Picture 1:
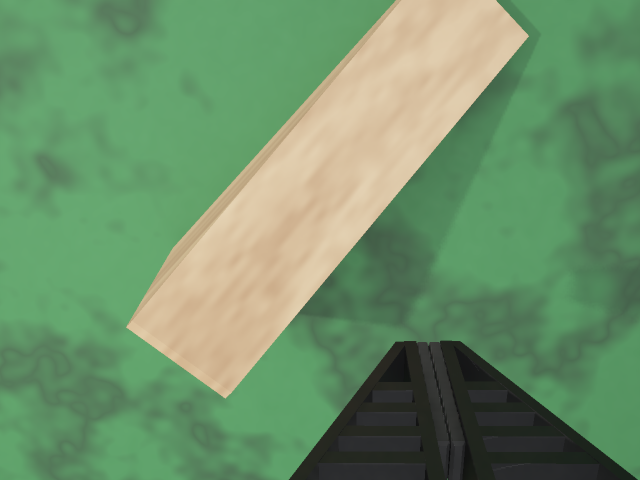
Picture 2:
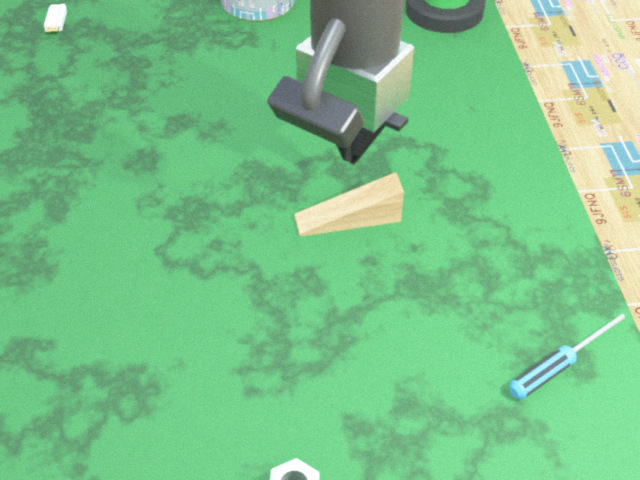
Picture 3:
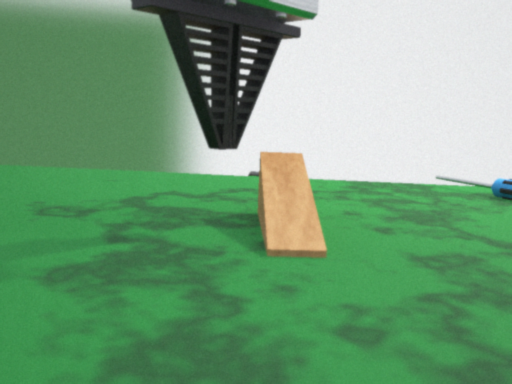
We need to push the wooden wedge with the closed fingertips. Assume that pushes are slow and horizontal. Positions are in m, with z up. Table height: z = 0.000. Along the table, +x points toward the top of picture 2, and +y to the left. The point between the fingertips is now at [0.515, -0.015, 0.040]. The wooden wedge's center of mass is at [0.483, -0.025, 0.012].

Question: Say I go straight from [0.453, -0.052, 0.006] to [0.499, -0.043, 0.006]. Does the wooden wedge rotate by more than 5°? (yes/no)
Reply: yes
